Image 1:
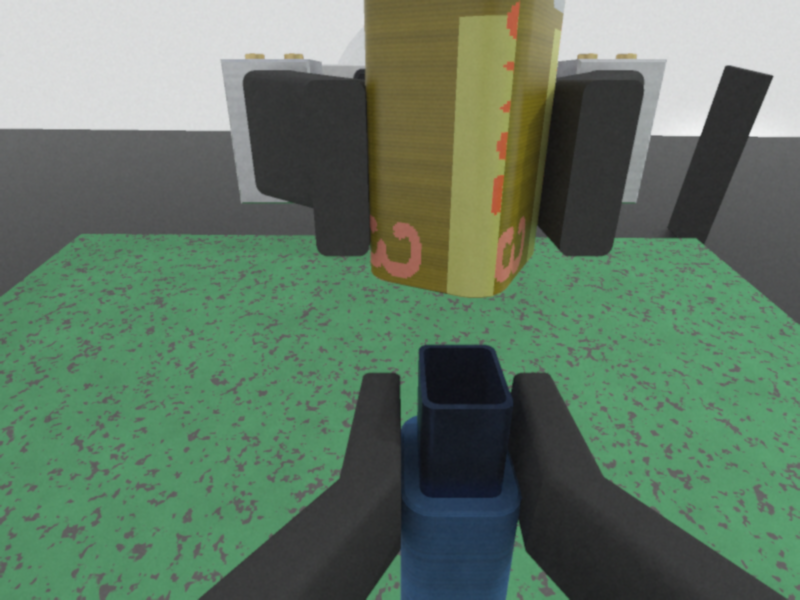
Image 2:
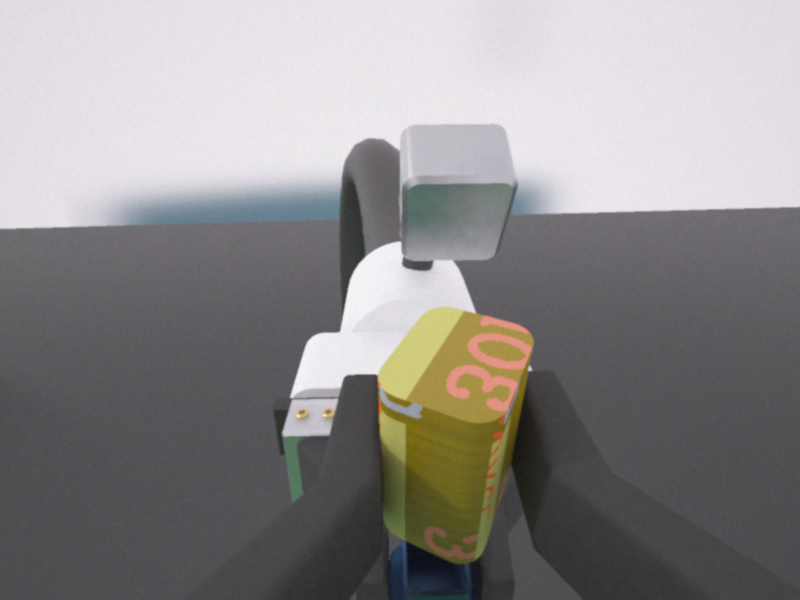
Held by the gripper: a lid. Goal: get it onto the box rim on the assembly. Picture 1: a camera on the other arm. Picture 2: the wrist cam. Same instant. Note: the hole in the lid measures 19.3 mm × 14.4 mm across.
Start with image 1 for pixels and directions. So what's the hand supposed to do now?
Turn the lid 27° counterclockwise, as seen from its tail end. Move the lid 2 mm right. Then guide it straight on.
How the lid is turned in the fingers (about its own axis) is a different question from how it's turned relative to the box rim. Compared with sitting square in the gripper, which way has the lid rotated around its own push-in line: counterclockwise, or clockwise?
It has rotated clockwise, by 27 degrees.
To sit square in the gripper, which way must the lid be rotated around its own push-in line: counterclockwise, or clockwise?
It must be rotated counterclockwise, by 27 degrees.
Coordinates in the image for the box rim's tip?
(461, 373)
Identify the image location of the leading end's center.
(456, 261)
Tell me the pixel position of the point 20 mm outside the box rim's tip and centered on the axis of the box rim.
(469, 259)
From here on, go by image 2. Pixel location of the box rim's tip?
(434, 549)
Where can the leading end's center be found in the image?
(447, 494)
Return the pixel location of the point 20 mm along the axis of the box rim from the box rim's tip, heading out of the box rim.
(437, 492)
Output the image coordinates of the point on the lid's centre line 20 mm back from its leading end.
(453, 422)
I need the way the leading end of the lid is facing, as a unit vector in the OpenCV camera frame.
[0.00, 0.84, 0.55]
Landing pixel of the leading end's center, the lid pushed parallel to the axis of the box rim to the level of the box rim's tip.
(443, 550)
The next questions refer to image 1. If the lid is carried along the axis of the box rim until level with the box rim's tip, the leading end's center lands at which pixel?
(450, 372)
